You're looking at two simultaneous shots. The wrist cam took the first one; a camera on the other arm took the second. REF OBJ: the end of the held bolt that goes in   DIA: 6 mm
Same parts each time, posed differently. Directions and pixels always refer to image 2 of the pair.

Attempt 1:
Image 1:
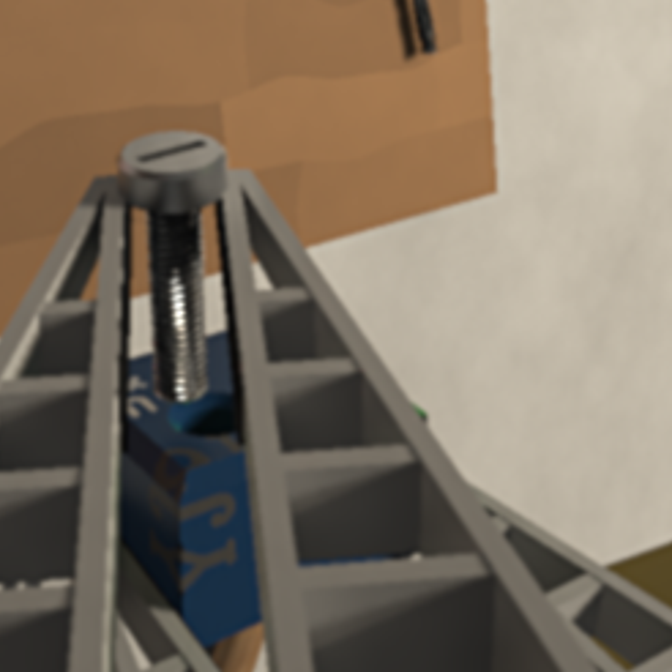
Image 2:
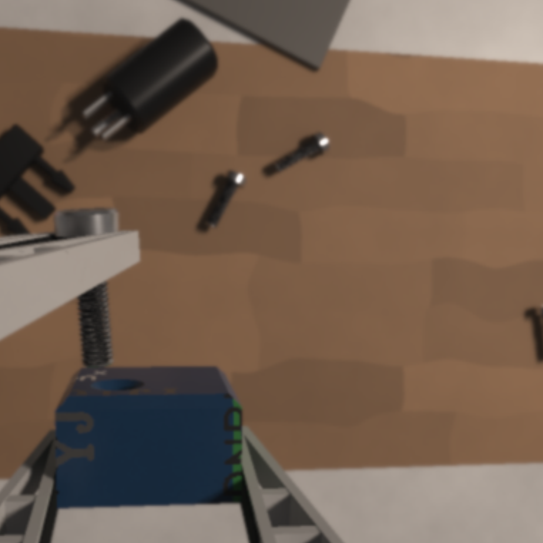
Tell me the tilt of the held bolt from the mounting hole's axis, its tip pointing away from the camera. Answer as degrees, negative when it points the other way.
5
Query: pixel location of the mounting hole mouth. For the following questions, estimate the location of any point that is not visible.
(117,384)
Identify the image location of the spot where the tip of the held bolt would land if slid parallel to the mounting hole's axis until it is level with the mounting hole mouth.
(98,384)

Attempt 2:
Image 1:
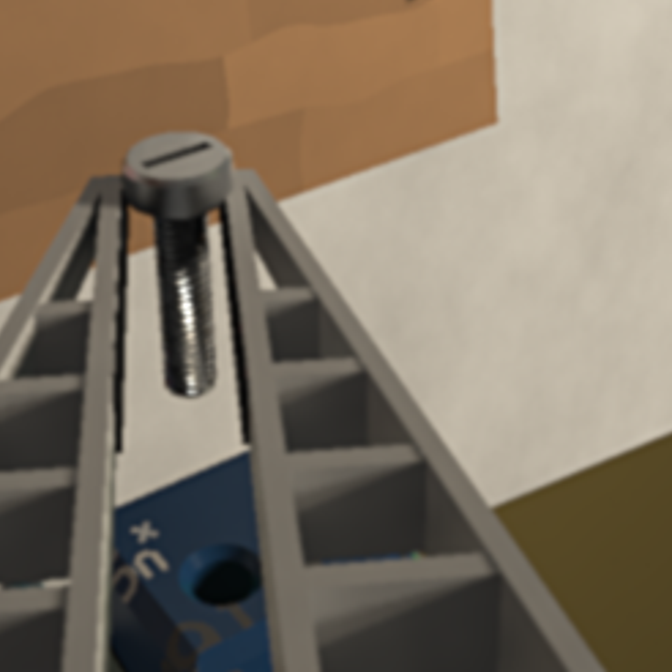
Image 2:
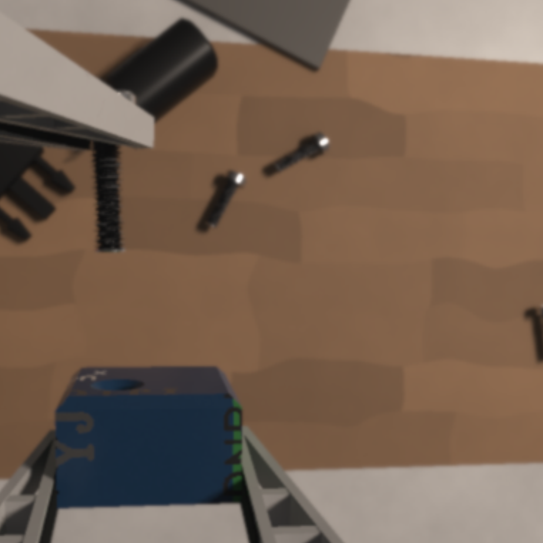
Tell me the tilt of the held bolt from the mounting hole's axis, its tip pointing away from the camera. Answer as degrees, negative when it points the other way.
1
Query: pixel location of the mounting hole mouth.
(117,384)
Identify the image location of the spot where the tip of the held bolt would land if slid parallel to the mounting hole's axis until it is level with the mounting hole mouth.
(111,381)

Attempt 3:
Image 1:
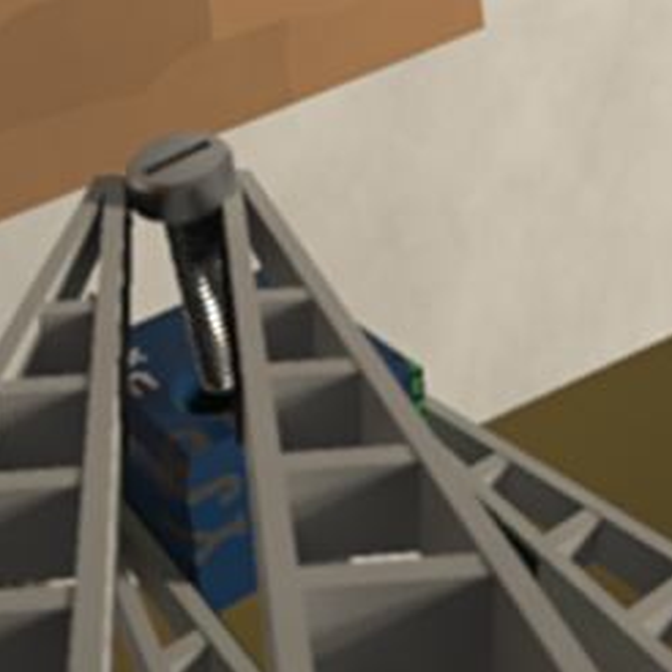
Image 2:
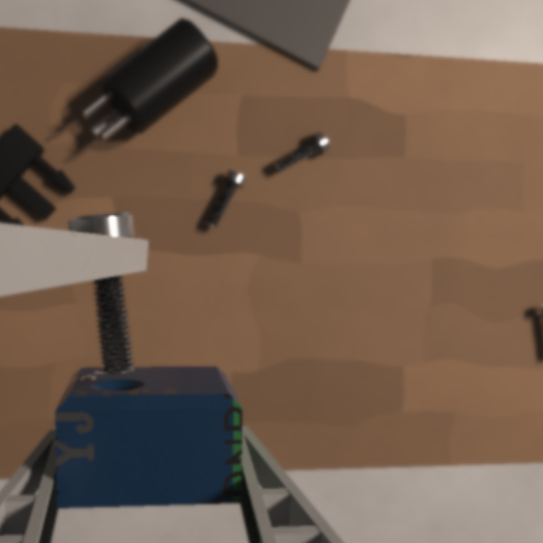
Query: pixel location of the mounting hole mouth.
(117,384)
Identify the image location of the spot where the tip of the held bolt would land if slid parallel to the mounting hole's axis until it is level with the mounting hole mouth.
(118,387)

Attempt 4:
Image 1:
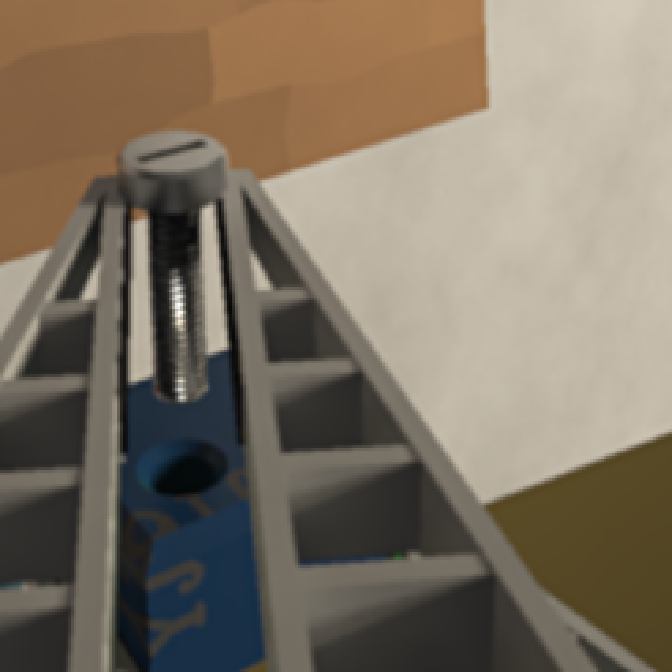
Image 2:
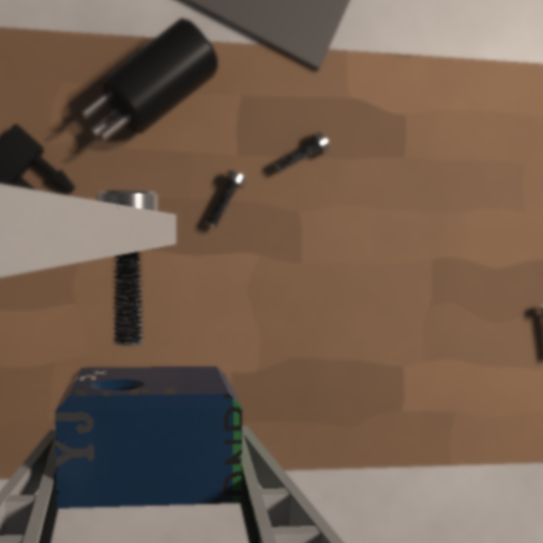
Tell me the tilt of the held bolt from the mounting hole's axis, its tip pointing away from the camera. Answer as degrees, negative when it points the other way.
0
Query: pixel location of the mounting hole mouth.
(117,384)
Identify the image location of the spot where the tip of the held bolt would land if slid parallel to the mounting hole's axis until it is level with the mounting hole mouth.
(128,380)

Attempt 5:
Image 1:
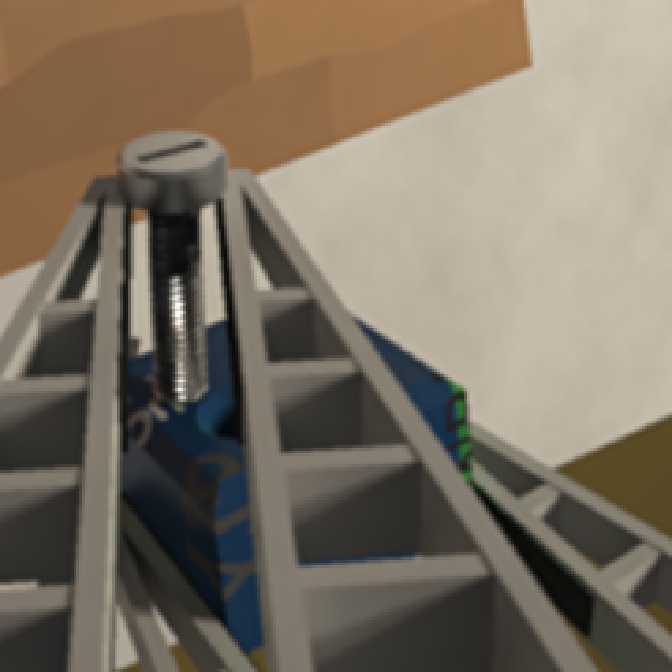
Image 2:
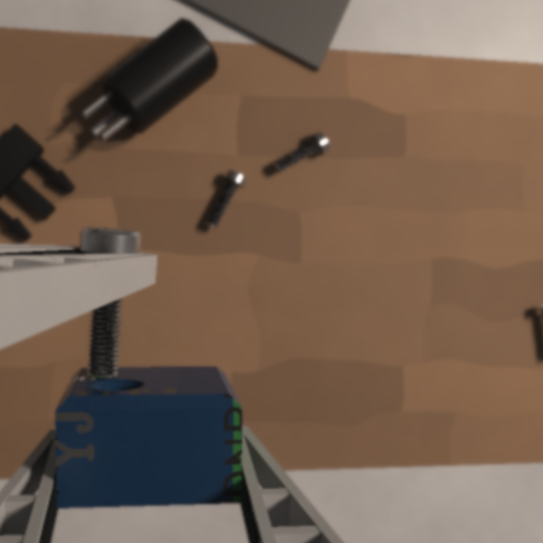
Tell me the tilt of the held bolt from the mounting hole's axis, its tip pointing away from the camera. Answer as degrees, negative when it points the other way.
3
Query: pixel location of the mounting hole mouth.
(117,384)
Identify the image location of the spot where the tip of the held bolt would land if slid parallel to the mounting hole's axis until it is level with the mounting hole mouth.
(102,376)
